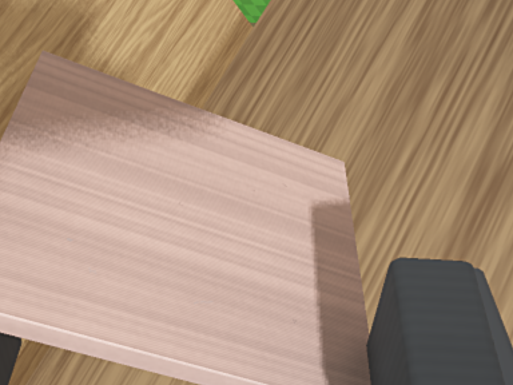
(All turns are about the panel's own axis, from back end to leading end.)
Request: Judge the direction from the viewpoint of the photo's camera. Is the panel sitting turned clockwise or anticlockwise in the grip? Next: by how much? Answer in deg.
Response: Clockwise, 22°
